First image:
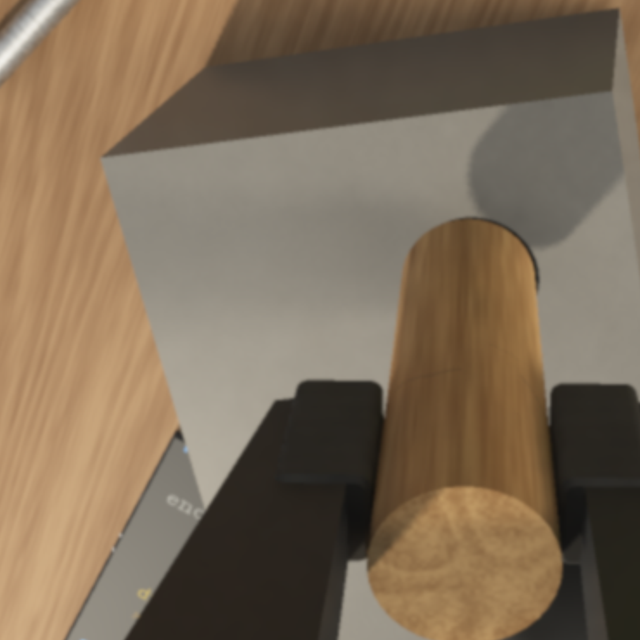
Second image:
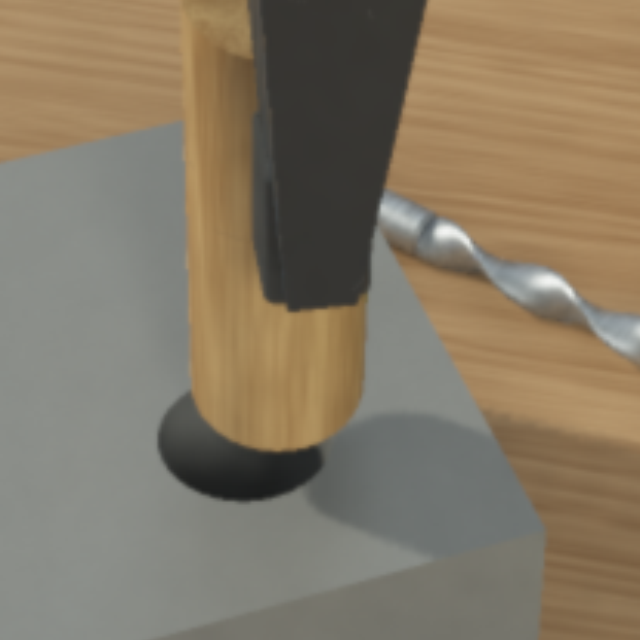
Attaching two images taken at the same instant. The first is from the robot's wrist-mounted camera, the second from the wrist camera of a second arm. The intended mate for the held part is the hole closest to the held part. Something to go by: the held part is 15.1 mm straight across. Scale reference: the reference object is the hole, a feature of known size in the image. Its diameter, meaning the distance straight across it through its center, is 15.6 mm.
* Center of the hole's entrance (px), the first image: [474, 276]
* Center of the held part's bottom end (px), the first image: [468, 279]
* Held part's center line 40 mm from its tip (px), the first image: [465, 495]
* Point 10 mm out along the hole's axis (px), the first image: [463, 316]
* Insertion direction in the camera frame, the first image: [0.13, -0.36, 0.92]
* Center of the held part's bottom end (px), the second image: [277, 381]
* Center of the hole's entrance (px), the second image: [245, 437]
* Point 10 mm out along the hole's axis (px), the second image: [243, 358]
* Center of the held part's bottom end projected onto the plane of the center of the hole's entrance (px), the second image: [278, 434]
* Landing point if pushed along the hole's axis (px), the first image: [475, 254]
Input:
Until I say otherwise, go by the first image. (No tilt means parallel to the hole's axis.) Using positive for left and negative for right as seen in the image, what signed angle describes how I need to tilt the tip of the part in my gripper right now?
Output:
-7°
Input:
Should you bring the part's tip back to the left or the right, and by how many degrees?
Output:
The right, 7°
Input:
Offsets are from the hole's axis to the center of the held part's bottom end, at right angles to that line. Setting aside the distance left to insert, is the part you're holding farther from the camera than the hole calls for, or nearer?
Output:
Nearer
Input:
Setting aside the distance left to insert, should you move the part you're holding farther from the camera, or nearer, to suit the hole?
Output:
Farther
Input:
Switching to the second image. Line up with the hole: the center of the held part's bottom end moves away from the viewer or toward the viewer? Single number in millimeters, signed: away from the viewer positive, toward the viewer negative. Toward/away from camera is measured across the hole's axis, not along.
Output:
0
